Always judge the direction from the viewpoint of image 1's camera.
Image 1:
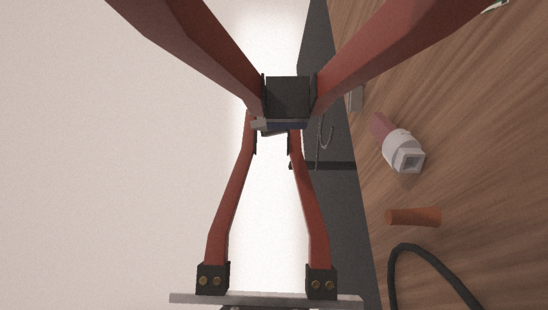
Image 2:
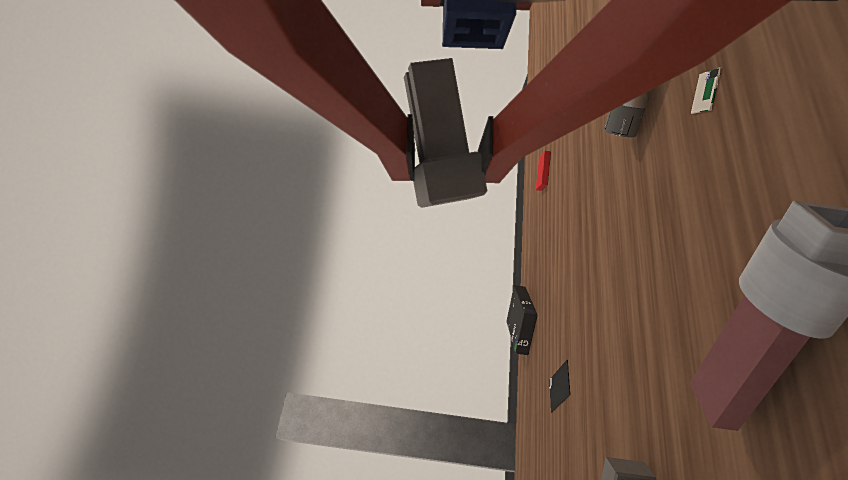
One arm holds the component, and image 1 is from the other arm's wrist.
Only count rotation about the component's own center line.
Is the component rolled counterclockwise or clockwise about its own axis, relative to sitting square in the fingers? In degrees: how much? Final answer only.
Counterclockwise, 13°

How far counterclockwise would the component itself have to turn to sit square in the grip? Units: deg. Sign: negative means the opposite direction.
-13
